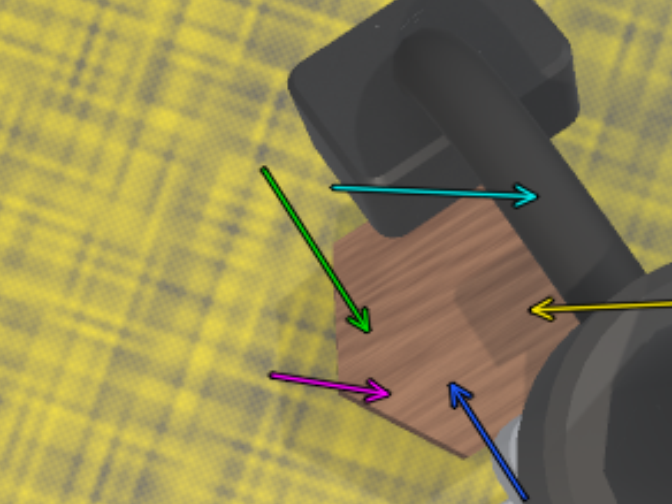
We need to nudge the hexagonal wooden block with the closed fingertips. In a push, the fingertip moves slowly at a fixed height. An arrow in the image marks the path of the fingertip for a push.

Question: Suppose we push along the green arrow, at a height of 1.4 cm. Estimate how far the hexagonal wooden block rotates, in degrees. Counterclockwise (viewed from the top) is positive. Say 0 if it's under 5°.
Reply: 23
